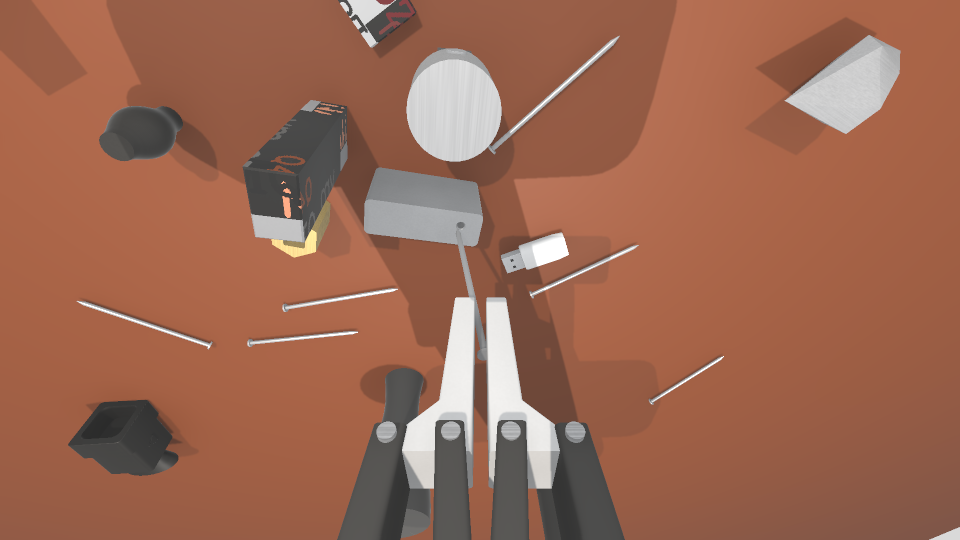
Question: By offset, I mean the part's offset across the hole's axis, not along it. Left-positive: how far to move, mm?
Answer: -1.8 mm
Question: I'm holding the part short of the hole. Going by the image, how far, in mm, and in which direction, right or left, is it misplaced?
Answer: 1.8 mm, left
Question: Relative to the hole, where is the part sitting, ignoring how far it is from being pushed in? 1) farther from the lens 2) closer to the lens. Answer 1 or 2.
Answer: 1
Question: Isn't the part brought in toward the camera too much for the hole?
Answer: No
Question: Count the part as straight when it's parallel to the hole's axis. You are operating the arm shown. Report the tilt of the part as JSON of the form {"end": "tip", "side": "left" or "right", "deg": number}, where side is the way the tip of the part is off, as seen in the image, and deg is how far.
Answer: {"end": "tip", "side": "left", "deg": 5}
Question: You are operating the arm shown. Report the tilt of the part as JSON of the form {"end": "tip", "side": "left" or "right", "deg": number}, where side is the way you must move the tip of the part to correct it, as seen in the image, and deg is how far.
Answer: {"end": "tip", "side": "right", "deg": 5}
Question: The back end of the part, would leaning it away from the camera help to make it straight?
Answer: No
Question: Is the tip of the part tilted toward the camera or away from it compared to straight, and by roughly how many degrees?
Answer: Toward the camera, 3°
